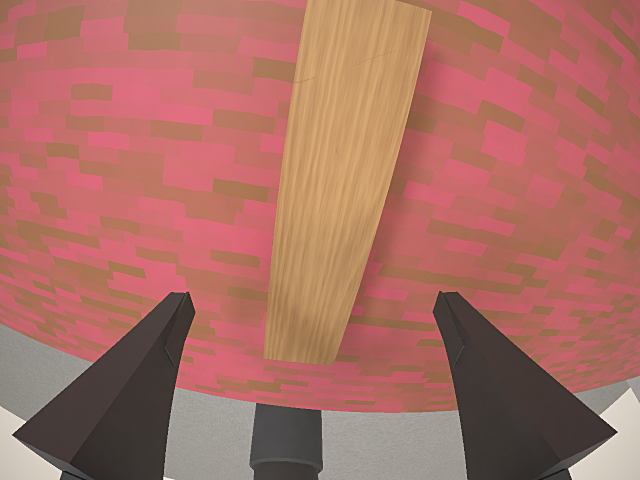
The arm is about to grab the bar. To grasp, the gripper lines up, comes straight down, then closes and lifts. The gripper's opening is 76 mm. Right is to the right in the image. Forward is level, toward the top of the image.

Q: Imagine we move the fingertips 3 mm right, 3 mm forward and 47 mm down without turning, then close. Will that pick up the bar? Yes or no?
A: Yes
